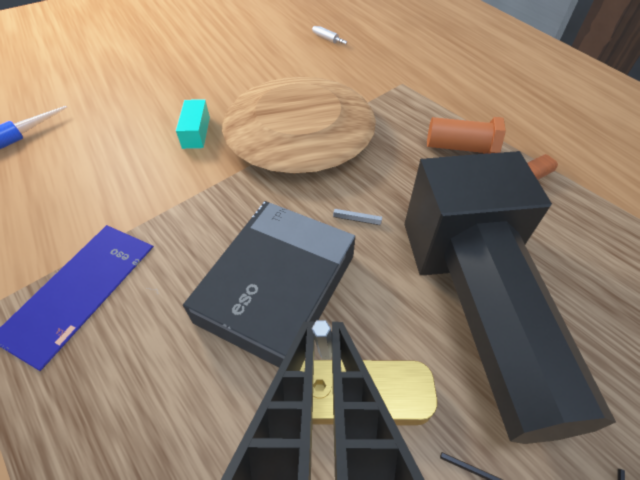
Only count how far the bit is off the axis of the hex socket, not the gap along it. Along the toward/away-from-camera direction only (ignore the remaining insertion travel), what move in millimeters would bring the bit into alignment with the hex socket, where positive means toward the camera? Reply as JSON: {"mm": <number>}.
{"mm": -1.1}
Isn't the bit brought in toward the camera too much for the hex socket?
Yes
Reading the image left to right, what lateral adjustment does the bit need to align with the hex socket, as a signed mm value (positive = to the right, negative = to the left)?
-2.9 mm
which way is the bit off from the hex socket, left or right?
right
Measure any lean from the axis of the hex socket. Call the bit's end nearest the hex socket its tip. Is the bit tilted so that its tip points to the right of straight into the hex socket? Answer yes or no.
yes
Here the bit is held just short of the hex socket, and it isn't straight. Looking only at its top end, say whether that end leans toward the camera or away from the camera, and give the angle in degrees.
Toward the camera, 8°
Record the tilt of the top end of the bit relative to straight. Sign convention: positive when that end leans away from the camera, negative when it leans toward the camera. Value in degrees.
-8°
